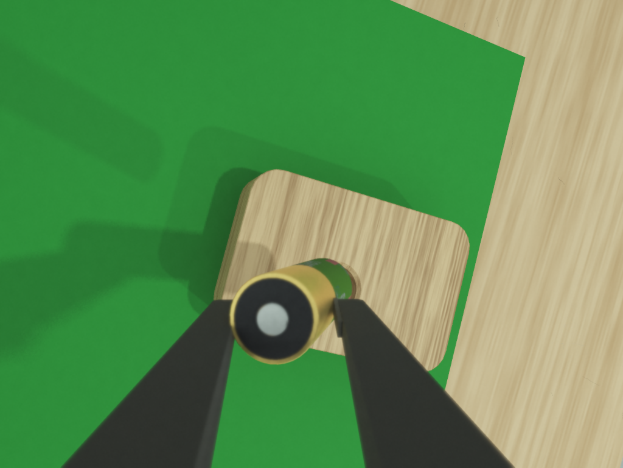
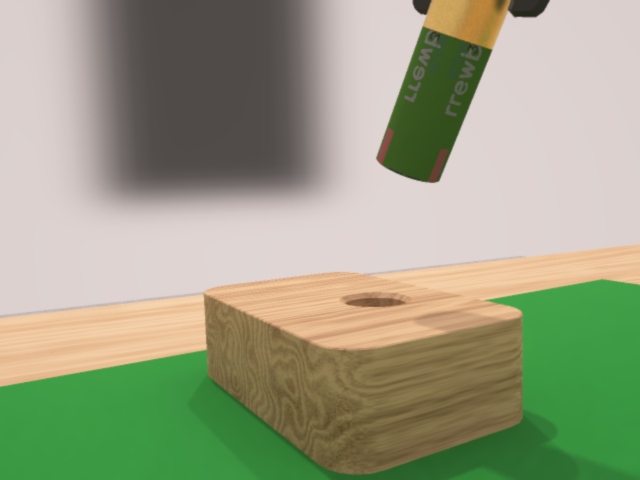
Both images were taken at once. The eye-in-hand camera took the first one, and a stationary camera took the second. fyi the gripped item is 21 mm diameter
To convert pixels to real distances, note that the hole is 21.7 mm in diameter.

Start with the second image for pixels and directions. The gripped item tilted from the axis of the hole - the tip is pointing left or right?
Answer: Left
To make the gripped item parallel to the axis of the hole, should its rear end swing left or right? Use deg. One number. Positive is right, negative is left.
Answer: -21
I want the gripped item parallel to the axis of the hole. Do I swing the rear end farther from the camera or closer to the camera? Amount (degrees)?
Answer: 16° farther
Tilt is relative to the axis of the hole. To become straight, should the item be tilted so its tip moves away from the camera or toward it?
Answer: It should be tilted so its tip moves toward the camera.
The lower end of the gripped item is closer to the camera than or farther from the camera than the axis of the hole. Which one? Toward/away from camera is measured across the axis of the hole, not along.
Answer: Closer
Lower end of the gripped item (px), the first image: [322, 287]
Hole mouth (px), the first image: [334, 289]
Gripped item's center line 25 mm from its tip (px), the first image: [309, 295]
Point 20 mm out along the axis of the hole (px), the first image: [349, 294]
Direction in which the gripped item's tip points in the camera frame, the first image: [0.18, -0.01, 0.98]
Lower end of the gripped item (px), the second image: [407, 169]
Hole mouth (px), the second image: [375, 299]
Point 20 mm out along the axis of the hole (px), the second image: [373, 242]
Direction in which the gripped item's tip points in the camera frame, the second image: [-0.29, 0.87, 0.39]
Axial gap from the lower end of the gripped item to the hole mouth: 44.4 mm
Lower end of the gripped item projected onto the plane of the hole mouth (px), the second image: [409, 309]
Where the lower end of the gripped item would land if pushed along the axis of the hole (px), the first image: [293, 278]
